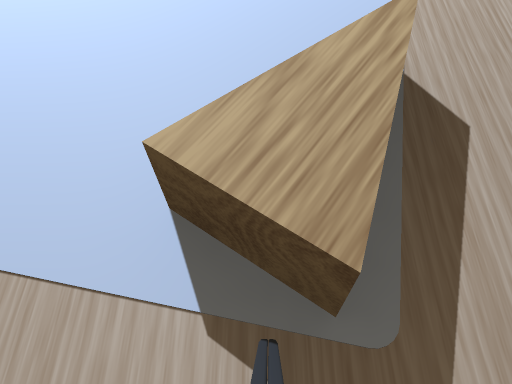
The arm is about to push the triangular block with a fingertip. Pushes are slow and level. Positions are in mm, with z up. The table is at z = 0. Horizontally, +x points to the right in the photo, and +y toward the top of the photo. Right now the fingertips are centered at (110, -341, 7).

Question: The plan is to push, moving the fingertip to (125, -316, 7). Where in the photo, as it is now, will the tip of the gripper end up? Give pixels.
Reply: (316, 260)

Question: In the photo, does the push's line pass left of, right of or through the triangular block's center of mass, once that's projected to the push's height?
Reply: Right of it

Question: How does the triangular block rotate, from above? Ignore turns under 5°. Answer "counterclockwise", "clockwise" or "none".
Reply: counterclockwise

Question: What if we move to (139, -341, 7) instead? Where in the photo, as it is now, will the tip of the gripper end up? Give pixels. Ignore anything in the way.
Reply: (374, 344)
